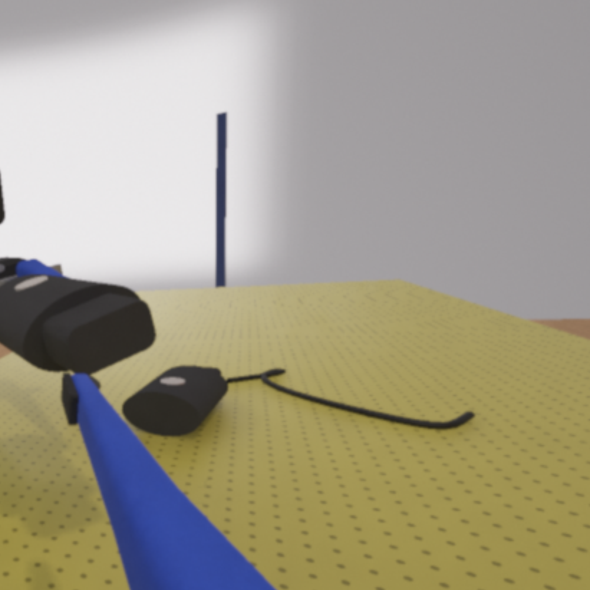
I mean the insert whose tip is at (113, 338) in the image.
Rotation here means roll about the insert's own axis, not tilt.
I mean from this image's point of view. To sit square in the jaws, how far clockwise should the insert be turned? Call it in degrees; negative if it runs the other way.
+6
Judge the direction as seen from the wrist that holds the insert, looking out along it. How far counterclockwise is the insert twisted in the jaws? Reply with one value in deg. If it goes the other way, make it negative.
-6
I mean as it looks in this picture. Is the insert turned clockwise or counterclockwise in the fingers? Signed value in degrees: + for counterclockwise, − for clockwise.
+6
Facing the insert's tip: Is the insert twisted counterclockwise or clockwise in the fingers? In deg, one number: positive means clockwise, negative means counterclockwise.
-6
